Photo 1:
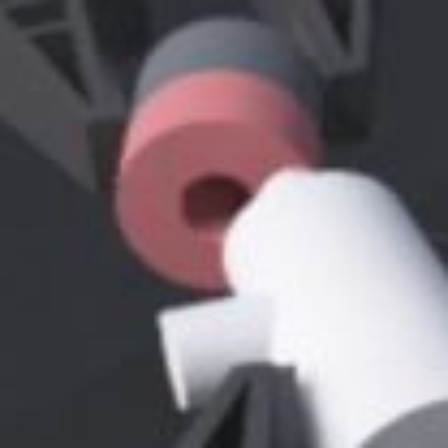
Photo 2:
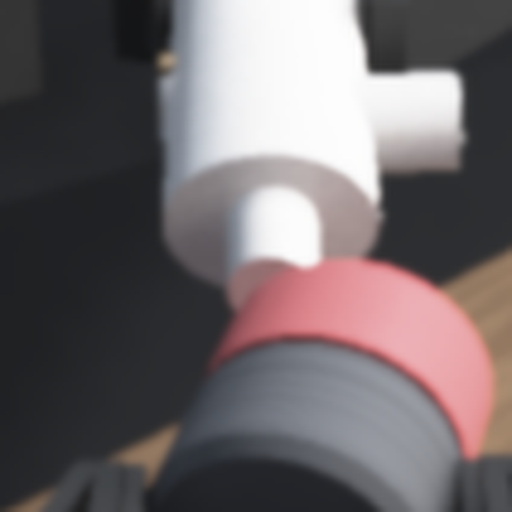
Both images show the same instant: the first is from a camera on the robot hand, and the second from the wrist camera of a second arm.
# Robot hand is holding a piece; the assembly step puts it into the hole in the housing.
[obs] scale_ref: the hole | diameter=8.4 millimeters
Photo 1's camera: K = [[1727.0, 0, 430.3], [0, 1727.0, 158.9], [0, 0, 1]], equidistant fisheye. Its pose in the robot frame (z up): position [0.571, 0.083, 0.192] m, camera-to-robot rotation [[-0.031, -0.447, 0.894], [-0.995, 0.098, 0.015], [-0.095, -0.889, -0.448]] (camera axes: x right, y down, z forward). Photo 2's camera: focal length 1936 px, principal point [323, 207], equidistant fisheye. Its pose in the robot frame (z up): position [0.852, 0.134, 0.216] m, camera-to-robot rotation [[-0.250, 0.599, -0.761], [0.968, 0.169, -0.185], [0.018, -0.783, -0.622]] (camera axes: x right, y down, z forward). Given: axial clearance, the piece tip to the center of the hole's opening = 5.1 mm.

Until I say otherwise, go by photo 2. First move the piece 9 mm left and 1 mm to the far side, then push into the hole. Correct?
No. That move goes the wrong way. Swing the piece's tail end 17° right, pivoting on its tip. Move the piece 9 mm right and 1 mm to the far side. Then guide it straight in.
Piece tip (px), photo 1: [293, 201]
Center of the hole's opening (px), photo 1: [218, 207]
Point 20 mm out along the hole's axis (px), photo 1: [206, 319]
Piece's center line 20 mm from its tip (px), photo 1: [345, 295]
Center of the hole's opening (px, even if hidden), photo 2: [357, 374]
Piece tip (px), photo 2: [272, 290]
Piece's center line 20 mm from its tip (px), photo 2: [269, 155]
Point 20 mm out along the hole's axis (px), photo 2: [408, 247]
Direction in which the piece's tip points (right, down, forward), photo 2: [0.04, 0.59, -0.80]
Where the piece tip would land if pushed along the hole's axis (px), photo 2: [256, 323]
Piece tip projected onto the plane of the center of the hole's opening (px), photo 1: [294, 174]
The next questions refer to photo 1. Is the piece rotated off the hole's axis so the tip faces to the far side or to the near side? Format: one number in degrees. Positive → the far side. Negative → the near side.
7
